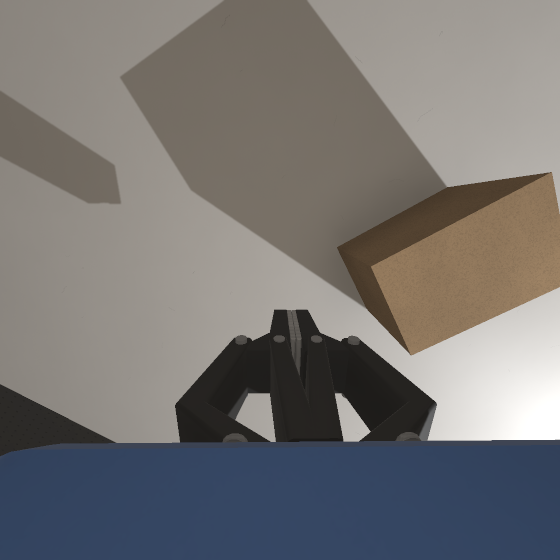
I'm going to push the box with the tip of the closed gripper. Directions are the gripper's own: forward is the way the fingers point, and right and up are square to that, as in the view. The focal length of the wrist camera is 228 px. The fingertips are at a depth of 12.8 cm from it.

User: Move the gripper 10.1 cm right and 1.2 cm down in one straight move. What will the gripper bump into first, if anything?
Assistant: The box

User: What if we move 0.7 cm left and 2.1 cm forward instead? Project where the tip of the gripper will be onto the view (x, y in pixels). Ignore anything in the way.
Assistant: (277, 310)

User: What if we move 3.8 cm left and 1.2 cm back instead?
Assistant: (216, 337)

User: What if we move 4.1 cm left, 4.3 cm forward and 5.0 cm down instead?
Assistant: (233, 356)

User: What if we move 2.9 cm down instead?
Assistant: (288, 370)

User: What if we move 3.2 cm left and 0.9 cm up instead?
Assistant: (232, 311)

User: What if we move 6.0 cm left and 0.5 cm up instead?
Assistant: (181, 318)

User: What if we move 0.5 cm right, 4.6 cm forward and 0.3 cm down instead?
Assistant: (293, 300)
